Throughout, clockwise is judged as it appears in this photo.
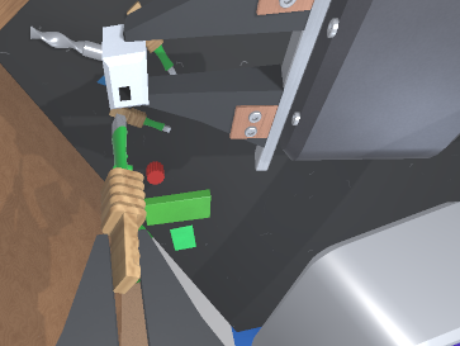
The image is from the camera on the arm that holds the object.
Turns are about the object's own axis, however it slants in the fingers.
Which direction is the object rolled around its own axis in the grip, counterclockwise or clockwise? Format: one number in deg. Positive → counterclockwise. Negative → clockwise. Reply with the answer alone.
-25
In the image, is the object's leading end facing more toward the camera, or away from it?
Away
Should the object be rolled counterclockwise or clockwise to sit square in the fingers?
Counterclockwise
